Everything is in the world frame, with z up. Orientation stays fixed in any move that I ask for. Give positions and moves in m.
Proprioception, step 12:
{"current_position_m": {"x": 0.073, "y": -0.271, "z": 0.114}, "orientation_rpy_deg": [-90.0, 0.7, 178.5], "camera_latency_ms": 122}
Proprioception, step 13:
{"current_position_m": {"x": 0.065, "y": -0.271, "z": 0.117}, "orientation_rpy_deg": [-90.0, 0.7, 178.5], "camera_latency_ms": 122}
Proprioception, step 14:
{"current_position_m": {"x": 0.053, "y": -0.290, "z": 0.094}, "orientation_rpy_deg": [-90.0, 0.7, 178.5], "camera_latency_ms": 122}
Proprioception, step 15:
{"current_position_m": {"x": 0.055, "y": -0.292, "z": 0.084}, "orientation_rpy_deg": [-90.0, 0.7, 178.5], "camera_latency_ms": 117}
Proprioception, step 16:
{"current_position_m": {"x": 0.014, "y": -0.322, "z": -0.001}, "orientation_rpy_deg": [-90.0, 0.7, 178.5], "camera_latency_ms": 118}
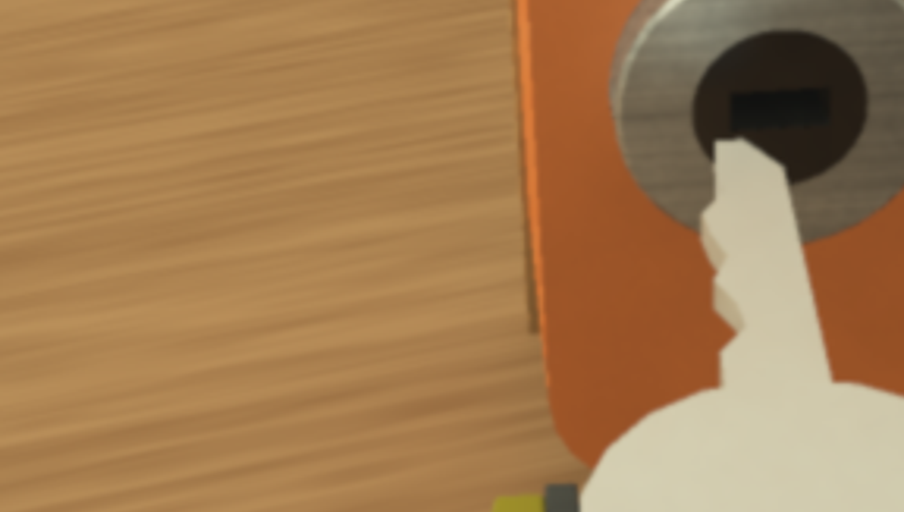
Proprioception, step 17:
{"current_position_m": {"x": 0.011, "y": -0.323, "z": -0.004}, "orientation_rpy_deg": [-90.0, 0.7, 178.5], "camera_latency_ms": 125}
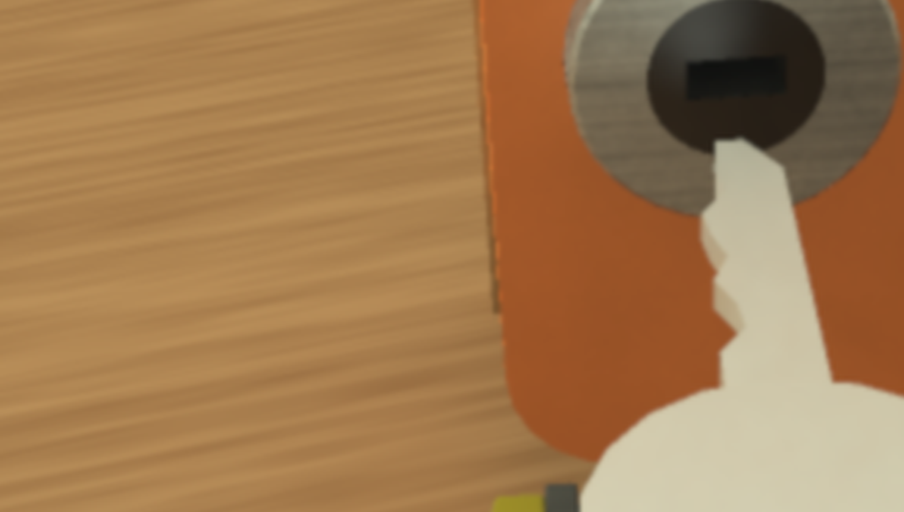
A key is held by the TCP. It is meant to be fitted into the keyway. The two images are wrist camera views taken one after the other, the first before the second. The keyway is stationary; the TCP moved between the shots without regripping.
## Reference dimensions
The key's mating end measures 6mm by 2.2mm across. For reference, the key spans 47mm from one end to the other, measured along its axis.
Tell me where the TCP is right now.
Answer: {"x": 0.011, "y": -0.323, "z": -0.004}
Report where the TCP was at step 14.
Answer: {"x": 0.053, "y": -0.290, "z": 0.094}
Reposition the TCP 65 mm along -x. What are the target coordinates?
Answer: {"x": -0.054, "y": -0.323, "z": -0.004}
